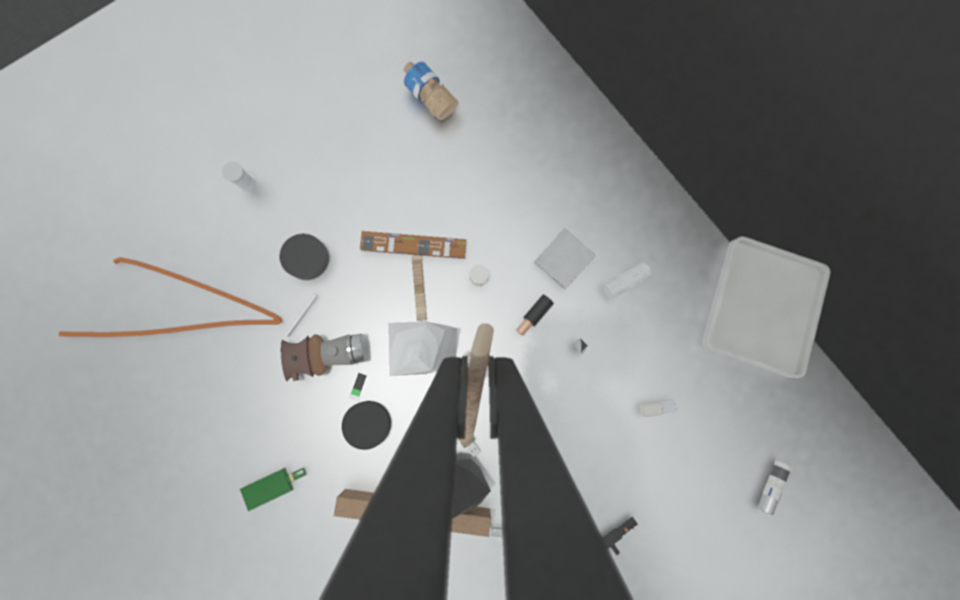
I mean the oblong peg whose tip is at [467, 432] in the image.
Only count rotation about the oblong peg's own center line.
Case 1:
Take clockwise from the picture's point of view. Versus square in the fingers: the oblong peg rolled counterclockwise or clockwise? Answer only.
clockwise
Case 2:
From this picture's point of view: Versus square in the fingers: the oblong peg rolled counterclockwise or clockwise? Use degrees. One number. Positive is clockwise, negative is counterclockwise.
14
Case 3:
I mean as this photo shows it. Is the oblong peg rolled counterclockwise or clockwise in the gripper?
clockwise
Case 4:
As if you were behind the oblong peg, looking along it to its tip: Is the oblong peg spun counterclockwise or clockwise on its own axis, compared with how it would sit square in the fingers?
clockwise
